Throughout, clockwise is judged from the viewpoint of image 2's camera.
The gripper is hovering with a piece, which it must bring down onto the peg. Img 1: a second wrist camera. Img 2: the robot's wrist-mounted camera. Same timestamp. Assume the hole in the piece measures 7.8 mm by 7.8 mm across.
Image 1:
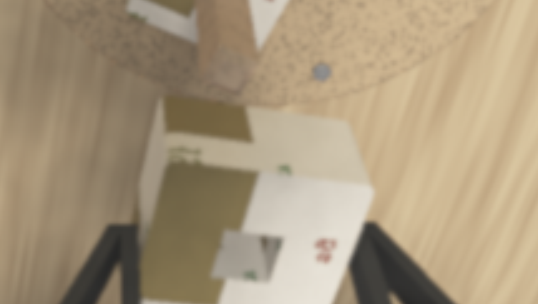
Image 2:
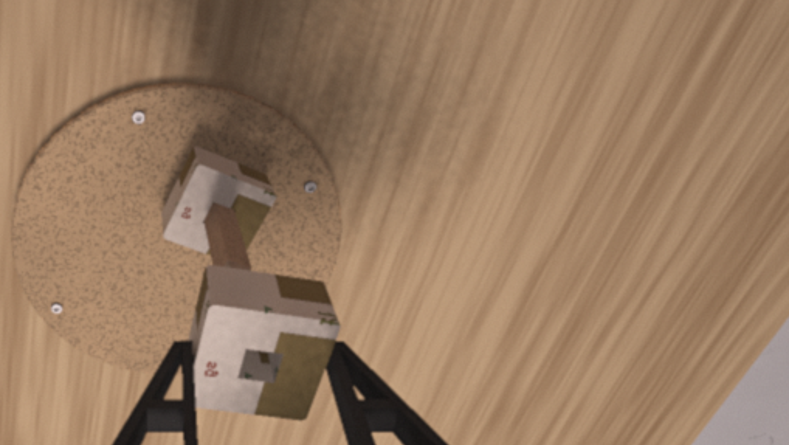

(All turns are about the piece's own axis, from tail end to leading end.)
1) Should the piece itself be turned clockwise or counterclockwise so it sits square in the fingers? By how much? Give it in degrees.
10° counterclockwise

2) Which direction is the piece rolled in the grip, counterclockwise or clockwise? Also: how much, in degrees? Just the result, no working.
10° clockwise
